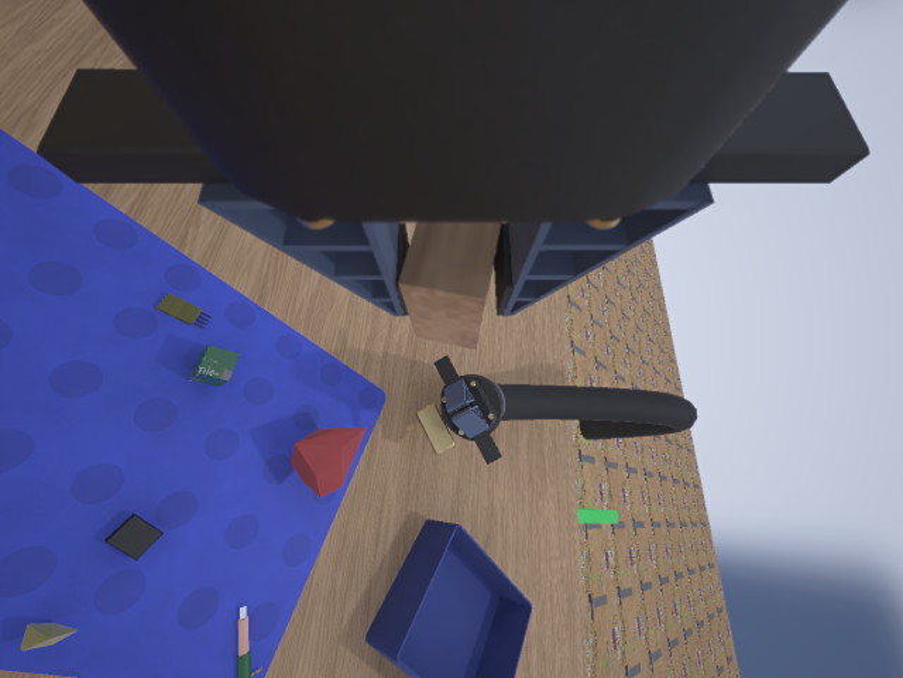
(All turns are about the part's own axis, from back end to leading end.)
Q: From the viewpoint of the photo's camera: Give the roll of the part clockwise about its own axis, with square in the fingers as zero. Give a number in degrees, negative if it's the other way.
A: 12.8
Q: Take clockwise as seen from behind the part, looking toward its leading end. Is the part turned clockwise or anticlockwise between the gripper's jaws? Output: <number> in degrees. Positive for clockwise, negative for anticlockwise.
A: 12.8
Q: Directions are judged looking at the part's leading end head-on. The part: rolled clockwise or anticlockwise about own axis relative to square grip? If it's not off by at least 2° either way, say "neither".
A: Anticlockwise
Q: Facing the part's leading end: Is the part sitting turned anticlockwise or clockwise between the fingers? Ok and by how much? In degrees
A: Anticlockwise, 12.8°
